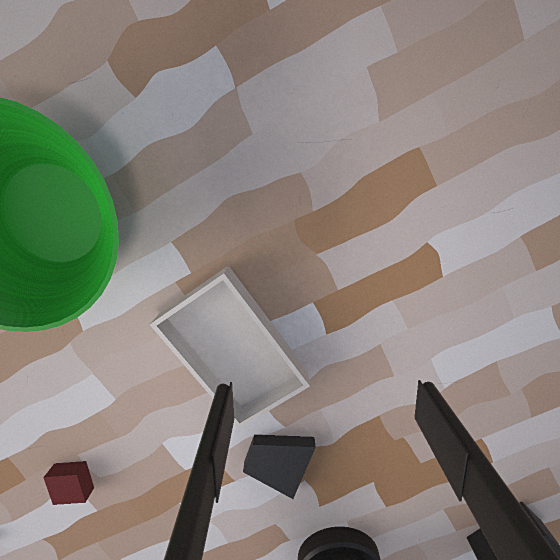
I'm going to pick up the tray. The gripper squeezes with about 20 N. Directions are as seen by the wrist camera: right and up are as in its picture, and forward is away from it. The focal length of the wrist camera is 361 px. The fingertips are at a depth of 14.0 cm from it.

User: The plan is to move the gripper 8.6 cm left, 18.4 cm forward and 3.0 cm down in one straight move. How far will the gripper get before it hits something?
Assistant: All the way

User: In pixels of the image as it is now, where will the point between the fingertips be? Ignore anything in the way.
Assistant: (203, 365)

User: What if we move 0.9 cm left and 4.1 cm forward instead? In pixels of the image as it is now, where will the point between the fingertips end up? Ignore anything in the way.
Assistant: (297, 372)

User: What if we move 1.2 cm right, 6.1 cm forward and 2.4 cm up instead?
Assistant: (332, 319)
